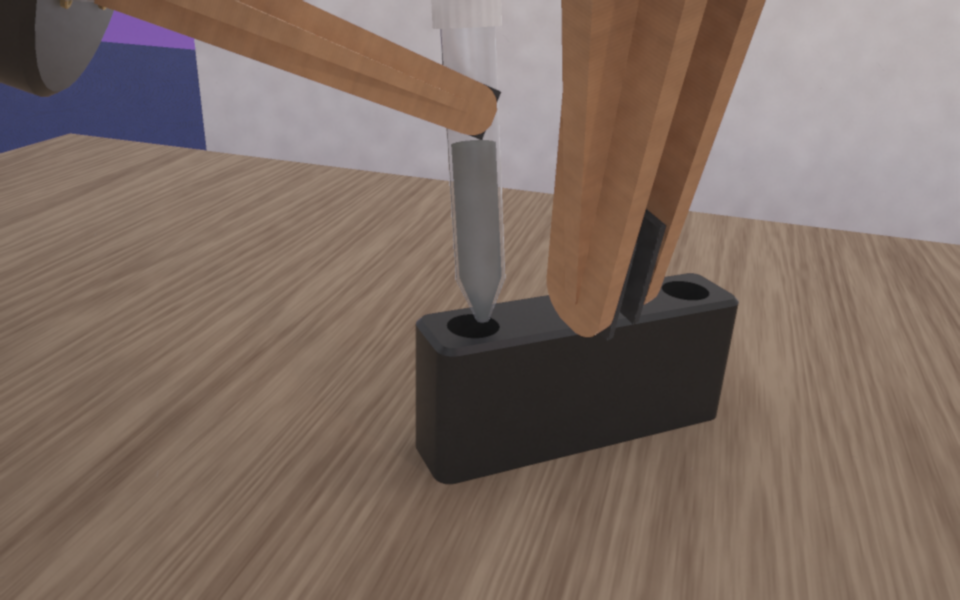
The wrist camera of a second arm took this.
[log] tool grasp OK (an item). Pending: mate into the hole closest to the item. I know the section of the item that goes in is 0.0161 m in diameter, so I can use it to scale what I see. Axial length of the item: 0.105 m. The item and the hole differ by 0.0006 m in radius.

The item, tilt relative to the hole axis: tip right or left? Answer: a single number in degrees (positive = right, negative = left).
5
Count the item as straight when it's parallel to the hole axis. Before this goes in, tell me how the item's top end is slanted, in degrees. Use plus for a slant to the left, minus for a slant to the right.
+5°
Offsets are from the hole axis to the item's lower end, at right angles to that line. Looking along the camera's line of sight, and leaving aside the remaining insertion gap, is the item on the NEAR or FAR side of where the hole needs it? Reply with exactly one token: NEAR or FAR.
FAR
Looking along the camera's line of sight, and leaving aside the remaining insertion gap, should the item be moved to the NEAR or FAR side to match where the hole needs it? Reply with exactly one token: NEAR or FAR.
NEAR
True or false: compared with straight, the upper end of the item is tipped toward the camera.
False
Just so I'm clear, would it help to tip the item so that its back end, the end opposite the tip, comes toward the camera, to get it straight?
Yes
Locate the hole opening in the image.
[473, 325]
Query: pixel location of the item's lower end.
[482, 320]
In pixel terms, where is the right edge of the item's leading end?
[488, 319]
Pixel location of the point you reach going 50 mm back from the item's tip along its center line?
[474, 169]
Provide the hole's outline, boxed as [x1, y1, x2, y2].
[446, 314, 499, 338]
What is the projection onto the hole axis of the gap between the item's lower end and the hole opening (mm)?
0 mm
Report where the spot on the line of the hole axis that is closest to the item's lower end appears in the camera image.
[473, 324]
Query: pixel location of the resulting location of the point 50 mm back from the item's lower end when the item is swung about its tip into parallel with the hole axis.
[489, 172]
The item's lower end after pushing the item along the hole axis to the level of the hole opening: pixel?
[482, 320]
